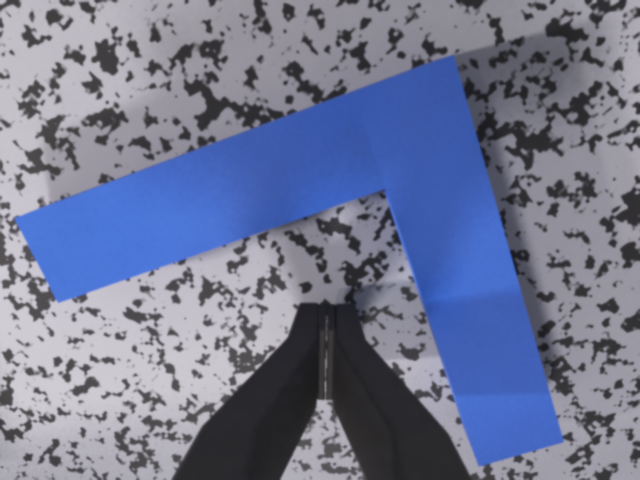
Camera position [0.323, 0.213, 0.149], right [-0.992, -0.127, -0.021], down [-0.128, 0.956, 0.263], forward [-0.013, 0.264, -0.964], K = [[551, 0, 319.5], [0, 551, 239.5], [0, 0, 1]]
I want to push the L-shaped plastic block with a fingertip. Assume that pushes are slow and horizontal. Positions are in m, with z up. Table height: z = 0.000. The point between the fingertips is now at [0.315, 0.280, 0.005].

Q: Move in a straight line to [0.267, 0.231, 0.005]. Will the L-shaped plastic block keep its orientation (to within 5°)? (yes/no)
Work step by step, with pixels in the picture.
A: The push goes from [326, 337] to [533, 188].
In the picture, it goes mostly right.
The center of mass is at [345, 237].
The push's line passes below the center of mass.
Pushing right, below the center of mass, turns it counterclockwise.
Answer: no
